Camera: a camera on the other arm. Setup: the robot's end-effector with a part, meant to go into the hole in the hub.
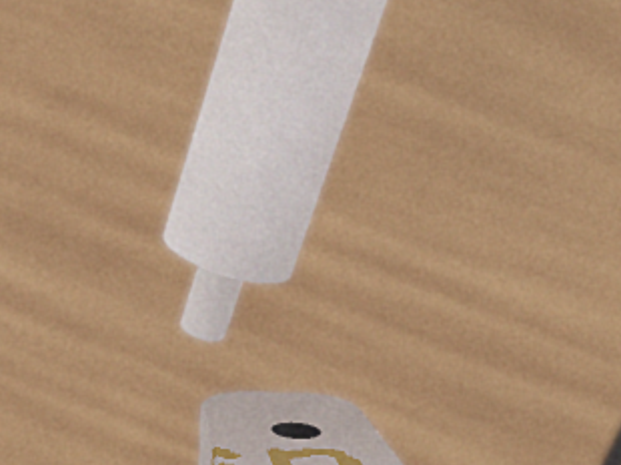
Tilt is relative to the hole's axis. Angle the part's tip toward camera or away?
toward
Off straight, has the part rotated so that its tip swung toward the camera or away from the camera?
Away from the camera
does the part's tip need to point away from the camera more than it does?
no
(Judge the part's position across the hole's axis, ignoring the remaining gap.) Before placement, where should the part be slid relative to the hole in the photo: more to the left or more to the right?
It should be slid more to the right.
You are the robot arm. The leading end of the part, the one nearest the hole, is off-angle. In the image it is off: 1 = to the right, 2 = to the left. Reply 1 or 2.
2
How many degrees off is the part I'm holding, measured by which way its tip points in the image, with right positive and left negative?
-16°
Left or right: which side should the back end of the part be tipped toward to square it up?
Left
